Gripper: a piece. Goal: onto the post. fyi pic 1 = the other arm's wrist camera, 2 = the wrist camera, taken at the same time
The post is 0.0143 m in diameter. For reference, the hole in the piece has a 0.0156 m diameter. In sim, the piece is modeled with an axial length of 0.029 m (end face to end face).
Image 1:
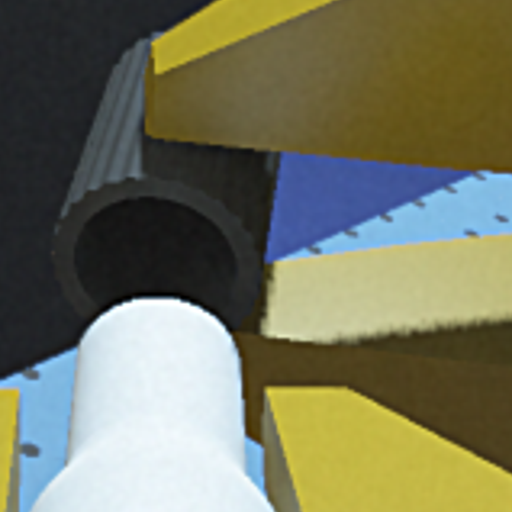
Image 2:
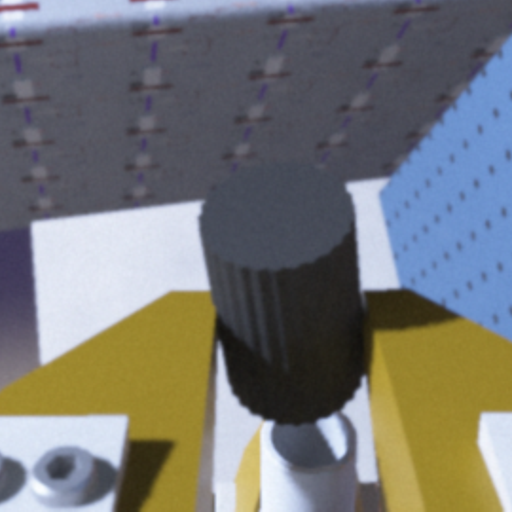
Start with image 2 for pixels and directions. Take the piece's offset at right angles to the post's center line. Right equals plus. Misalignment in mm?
-2 mm
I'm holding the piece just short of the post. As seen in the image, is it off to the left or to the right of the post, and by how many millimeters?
To the left, 2 mm
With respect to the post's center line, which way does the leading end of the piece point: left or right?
Right
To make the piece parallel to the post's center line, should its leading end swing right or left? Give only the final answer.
Left
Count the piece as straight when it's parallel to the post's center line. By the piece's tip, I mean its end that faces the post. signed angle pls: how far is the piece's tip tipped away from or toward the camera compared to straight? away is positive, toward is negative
+8.3°
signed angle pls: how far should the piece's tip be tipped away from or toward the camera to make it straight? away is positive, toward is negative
-8.3°
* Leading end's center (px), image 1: [155, 266]
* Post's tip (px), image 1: [157, 368]
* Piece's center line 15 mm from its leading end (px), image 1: [177, 178]
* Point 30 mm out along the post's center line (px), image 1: [161, 200]
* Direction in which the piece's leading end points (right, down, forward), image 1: [-0.19, 0.42, -0.89]
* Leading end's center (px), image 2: [295, 364]
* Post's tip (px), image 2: [309, 435]
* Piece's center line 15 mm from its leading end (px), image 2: [286, 290]
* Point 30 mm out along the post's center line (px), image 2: [313, 270]
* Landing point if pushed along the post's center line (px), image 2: [294, 433]
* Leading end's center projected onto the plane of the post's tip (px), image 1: [152, 346]
